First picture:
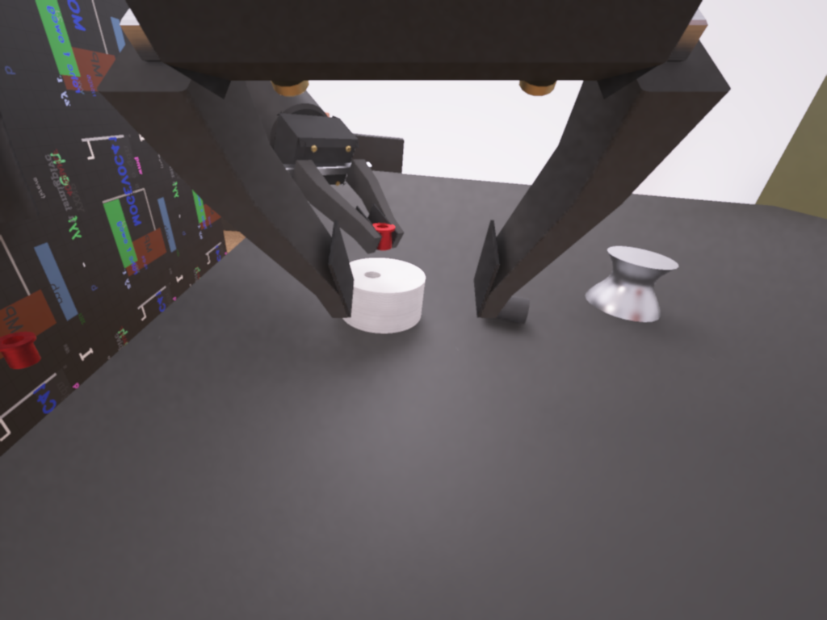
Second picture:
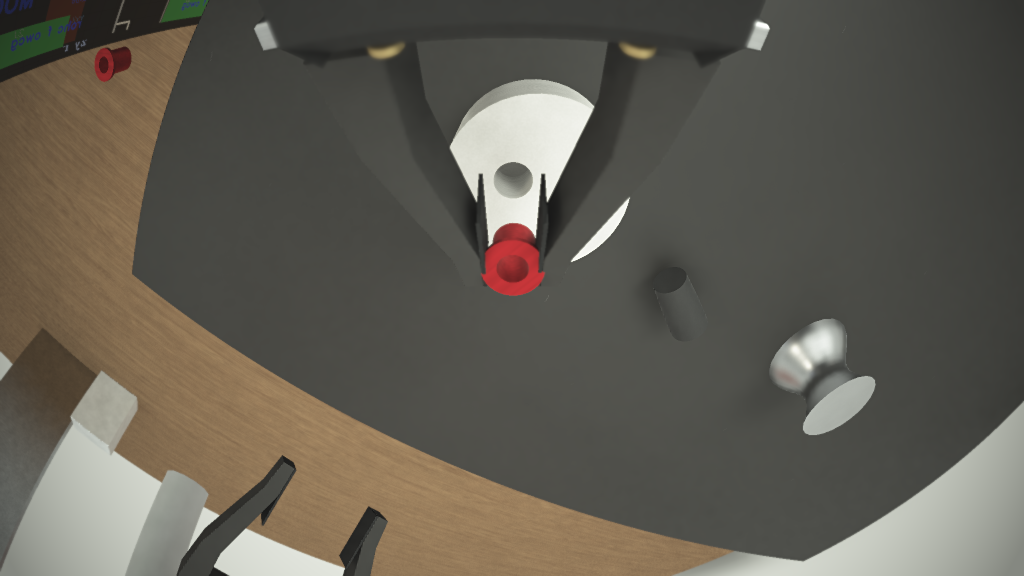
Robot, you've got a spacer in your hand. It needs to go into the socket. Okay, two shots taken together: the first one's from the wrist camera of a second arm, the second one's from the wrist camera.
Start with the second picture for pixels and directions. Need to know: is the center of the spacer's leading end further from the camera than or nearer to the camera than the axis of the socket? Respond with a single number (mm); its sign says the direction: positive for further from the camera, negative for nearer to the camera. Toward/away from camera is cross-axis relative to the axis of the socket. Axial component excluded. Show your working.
The second picture: leading end at (514, 242), socket at (513, 180)
The first picture: leading end at (382, 247), socket at (372, 274)
Let g be the gap along the axis, d the offset away from the second picture's camera, and s the offset to the right in the second picture
s ≈ 0.1 mm
In the second picture it looks 21.0 mm out along the axis: 0.37 g + 0.93 d = 21.0
In the first picture it looks 22.7 mm out along the axis: 0.92 g - 0.31 d + 0.26 s = 22.7
Solving: g = 28.4 mm, d = 11.3 mm
So: 11.3
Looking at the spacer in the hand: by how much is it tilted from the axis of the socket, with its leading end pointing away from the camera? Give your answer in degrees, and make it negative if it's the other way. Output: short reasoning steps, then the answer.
If it were straight, the spacer would be seen about 30° from end-on
It's seen about 28° from end-on
Its back end leans 30 - 28 = 2° nearer to the camera, so its leading end points further from the camera
So: 2
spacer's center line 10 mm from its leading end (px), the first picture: (382, 235)
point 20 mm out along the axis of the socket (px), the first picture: (373, 253)
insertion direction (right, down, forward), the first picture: [-0.09, 0.87, 0.49]
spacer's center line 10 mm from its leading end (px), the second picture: (513, 256)
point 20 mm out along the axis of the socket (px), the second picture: (513, 201)
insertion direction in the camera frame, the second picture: [0.00, -0.58, 0.81]
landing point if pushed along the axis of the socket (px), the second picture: (513, 206)
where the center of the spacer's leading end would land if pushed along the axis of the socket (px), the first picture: (381, 279)
